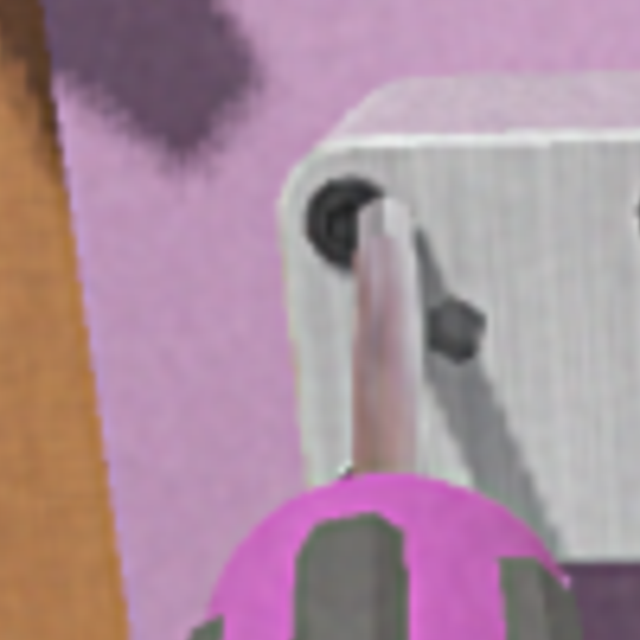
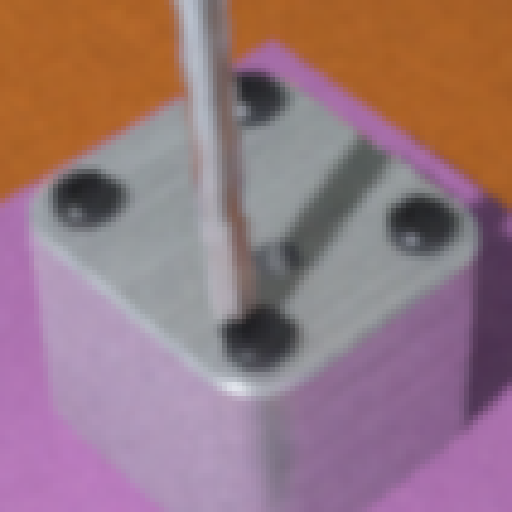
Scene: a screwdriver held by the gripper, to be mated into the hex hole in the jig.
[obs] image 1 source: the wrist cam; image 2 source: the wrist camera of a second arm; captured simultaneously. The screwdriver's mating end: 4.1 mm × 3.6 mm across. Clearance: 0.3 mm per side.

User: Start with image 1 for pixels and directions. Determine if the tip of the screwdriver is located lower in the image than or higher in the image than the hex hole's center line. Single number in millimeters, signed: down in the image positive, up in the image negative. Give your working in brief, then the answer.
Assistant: Tip at (385, 224), hex hole at (455, 330)
Gap along the axis ≈ 2.9 mm
Pushed straight in, it lands at (392, 215)
Its miss has a component of 115.0 px up in the image
Scale that way ≈ 14.38 px/mm
Offset = 115.0 / 14.38 = 8.0 mm
=> -8.0
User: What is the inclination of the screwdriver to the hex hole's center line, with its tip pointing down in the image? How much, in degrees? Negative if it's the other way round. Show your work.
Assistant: Tip at (385, 224)
50 mm back along its center line: (390, 482)
If it were straight, that would be at (216, 428)
The difference has a component of 57.7 px down in the image
At about 18.59 px/mm, that's 57.7 / 18.59 = 3.1 mm
Its back end leans asin(3.1 / 50) = 4° that way, so its tip points up in the image
=> -4
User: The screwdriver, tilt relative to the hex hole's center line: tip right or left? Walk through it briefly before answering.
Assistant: Tip at (385, 224)
50 mm back along its center line: (390, 482)
If it were straight, that would be at (216, 428)
The difference has a component of 166.7 px right
At about 19.06 px/mm, that's 166.7 / 19.06 = 8.7 mm
Its back end leans asin(8.7 / 50) = 10° that way, so its tip points left
=> left
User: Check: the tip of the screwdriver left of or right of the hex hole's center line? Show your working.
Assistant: Tip at (385, 224), hex hole at (455, 330)
Gap along the axis ≈ 2.9 mm
Pushed straight in, it lands at (392, 215)
Its miss has a component of 55.8 px left
Scale that way ≈ 14.4 px/mm
Offset = 55.8 / 14.4 = 3.9 mm
=> left
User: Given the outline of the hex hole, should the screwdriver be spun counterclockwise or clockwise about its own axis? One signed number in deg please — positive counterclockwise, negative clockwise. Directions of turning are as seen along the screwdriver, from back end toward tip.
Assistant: 0
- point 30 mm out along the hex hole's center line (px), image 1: (379, 452)
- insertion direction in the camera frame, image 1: [0.02, -0.41, 0.91]
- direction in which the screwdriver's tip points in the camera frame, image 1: [-0.15, -0.46, 0.88]
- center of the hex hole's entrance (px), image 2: (276, 258)
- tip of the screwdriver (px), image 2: (234, 305)
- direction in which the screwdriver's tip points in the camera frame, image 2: [0.02, 0.83, 0.56]
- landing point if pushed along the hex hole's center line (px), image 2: (234, 328)
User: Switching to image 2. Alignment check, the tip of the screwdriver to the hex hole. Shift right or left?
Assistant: right
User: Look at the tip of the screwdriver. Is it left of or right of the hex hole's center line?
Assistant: left
